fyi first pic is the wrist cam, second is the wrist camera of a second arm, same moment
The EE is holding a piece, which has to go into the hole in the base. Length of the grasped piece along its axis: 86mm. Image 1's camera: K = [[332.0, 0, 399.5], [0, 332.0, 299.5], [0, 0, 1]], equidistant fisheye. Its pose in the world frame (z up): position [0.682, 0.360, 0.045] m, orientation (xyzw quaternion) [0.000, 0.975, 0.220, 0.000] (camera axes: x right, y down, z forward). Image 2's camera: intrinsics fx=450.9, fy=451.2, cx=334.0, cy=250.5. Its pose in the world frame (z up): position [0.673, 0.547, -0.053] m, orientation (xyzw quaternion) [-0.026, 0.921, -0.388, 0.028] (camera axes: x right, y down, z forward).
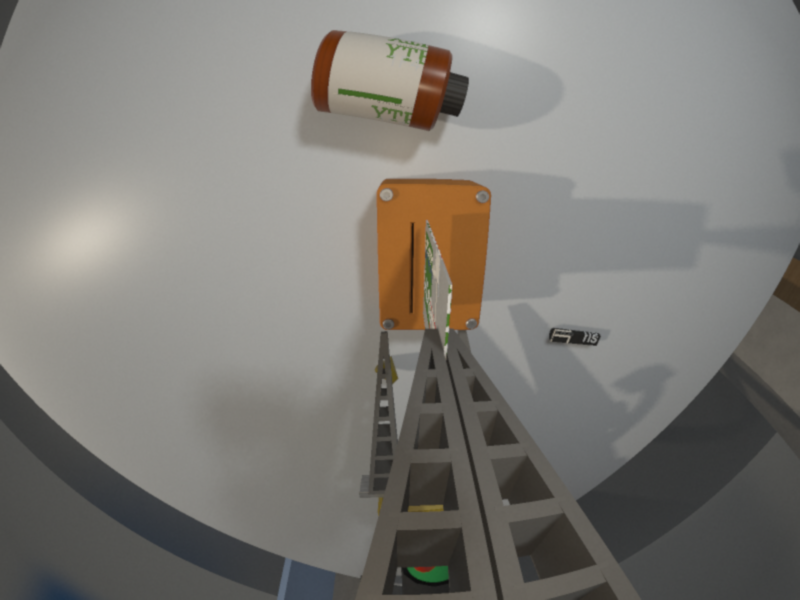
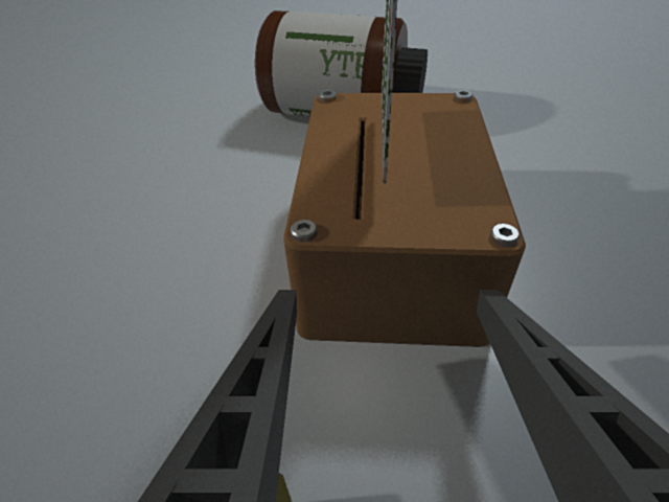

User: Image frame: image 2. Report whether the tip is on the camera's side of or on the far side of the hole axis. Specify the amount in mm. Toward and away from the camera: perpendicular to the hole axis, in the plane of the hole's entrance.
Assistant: 4.0 mm to the far side
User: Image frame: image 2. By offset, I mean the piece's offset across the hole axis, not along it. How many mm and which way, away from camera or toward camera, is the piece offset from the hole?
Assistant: 4.0 mm away from the camera.
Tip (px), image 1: [425, 269]
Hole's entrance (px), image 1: [412, 270]
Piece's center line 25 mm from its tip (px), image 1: [429, 287]
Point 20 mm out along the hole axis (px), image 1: [413, 284]
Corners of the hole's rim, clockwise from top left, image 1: [411, 224], [414, 224], [412, 312], [410, 312]
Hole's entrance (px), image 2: [360, 161]
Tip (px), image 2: [383, 131]
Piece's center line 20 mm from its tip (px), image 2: [387, 66]
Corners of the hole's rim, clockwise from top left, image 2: [360, 119], [365, 119], [361, 215], [355, 215]
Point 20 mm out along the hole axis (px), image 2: [361, 100]
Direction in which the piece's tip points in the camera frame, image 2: [0.03, 0.72, 0.70]
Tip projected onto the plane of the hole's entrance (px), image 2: [382, 154]
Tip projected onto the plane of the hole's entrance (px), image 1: [424, 264]
